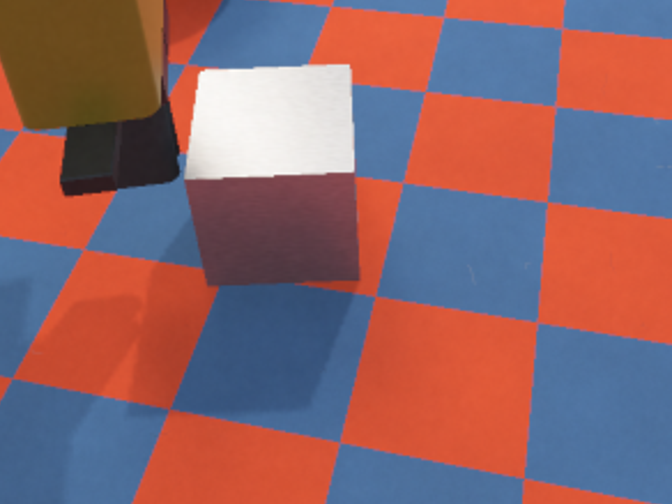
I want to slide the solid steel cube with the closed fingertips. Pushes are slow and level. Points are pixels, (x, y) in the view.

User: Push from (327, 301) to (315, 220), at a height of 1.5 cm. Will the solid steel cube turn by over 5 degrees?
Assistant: Yes.
